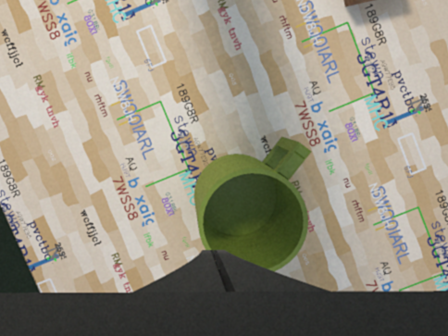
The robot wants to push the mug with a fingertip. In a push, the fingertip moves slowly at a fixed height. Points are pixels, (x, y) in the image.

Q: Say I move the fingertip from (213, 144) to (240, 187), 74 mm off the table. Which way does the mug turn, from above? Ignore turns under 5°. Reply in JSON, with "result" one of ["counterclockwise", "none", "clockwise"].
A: {"result": "none"}
